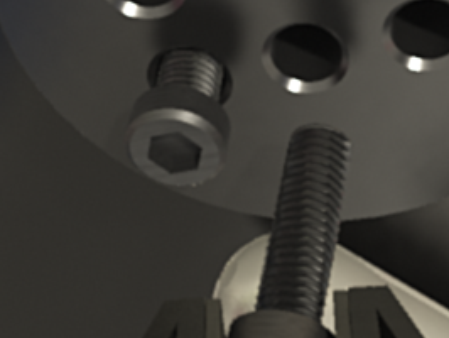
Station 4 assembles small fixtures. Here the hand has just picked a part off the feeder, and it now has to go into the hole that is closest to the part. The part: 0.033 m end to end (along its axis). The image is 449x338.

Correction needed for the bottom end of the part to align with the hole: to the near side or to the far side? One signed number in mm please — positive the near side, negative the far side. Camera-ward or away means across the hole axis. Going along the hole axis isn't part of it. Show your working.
Leading end at (321,142), hole at (305,58)
Gap along the axis ≈ 10.2 mm
Pushed straight in, it lands at (326,88)
Its miss has a component of 27.6 px to the far side
Scale that way ≈ 6.28 px/mm
Offset = 27.6 / 6.28 = 4.4 mm
=> 4.4
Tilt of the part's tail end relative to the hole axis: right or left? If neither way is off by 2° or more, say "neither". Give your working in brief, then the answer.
Leading end at (321,142)
20 mm back along its center line: (294,281)
If it were straight, that would be at (309,264)
The difference has a component of 12.5 px left
At about 8.87 px/mm, that's 12.5 / 8.87 = 1.4 mm
Its tail end leans asin(1.4 / 20) = 4° that way, so its leading end points right
=> Left
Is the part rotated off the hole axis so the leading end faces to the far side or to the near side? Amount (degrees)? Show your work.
If it were straight, the part would be seen about 42° from end-on
It's seen about 53° from end-on
Its tail end leans 53 - 42 = 11° to the far side, so its leading end points to the near side
=> 11° to the near side
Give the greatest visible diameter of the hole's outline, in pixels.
74
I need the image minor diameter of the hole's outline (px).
59
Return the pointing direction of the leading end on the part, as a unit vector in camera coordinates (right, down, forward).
[0.13, -0.86, 0.49]
